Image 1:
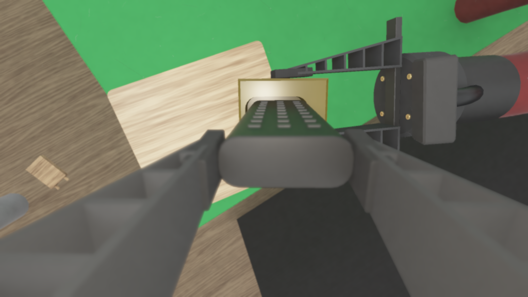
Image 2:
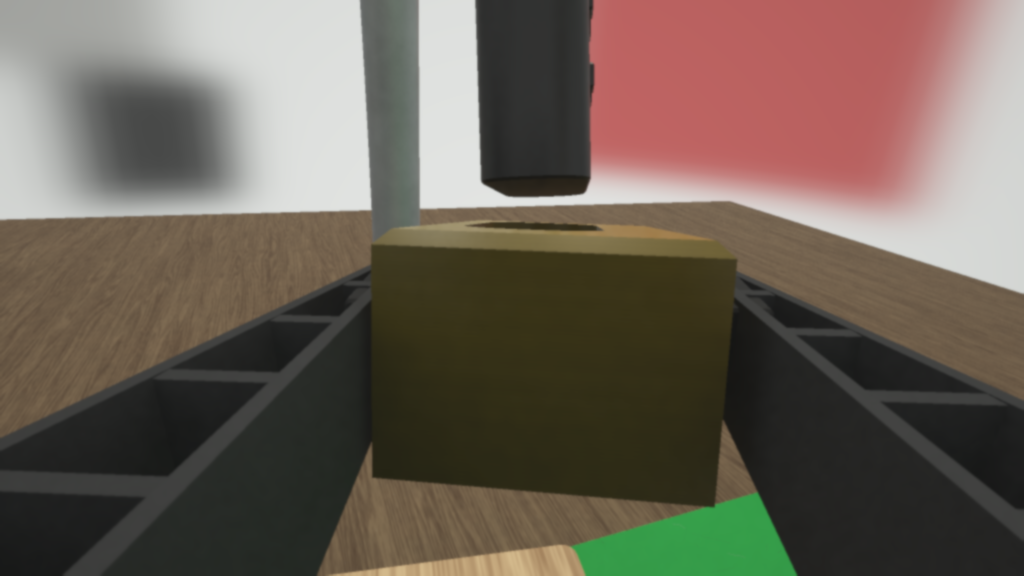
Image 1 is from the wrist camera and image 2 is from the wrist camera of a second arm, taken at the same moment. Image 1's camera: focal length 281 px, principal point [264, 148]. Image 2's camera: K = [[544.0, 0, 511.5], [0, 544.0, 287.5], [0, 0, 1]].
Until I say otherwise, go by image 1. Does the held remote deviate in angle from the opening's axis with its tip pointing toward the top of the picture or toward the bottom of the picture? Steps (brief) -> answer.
Tip at [279, 111]
50 mm back along its center line: [280, 122]
If it were straight, that would be at [283, 117]
The difference has a component of 5.2 px toward the bottom of the picture
At about 1.65 px/mm, that's 5.2 / 1.65 = 3.2 mm
Its back end leans asin(3.2 / 50) = 4° that way, so its tip points toward the top of the picture
=> up
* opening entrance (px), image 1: [276, 111]
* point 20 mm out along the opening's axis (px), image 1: [277, 113]
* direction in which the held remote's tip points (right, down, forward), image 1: [0.04, -0.26, 0.97]
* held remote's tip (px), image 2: [540, 189]
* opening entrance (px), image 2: [539, 225]
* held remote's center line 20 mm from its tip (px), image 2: [538, 81]
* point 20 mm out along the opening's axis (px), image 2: [543, 120]
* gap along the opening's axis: 6.8 mm
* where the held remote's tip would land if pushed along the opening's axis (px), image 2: [539, 225]
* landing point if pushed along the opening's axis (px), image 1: [279, 111]
